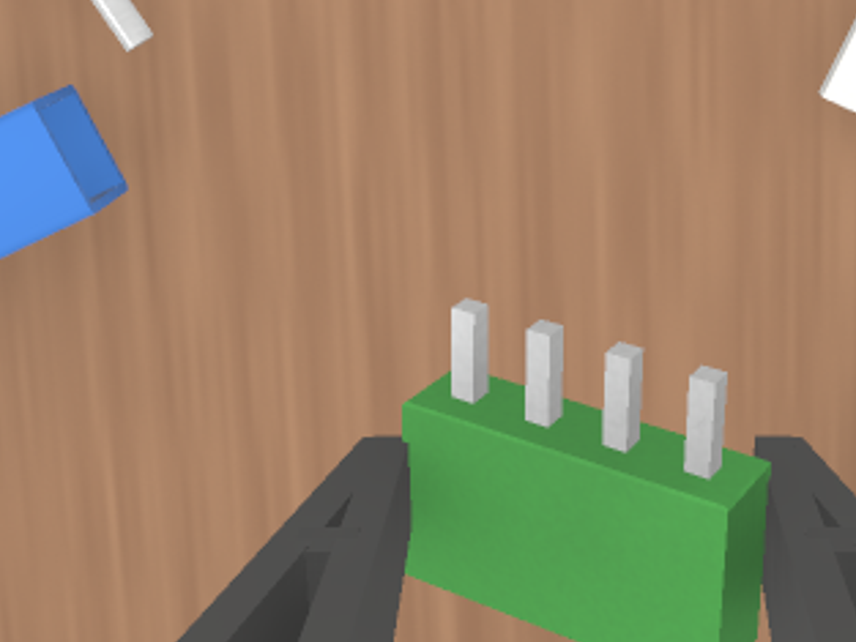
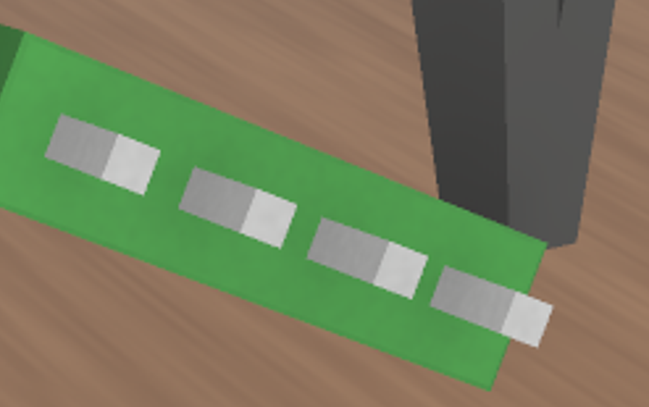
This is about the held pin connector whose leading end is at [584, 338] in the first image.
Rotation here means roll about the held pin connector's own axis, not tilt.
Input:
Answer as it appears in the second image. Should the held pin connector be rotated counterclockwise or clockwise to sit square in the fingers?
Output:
counterclockwise
